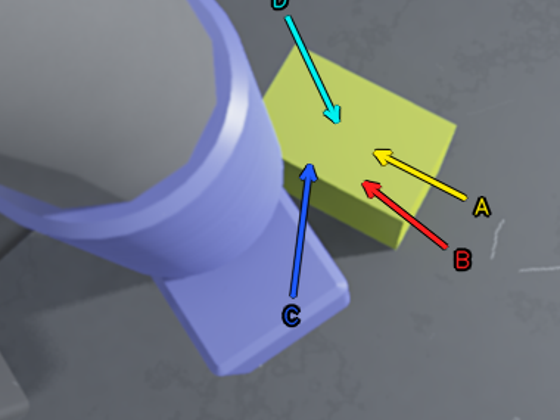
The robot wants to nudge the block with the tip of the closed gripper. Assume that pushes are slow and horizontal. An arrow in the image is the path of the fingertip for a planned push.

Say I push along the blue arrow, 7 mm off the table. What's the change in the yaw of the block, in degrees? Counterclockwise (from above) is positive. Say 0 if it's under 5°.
-27
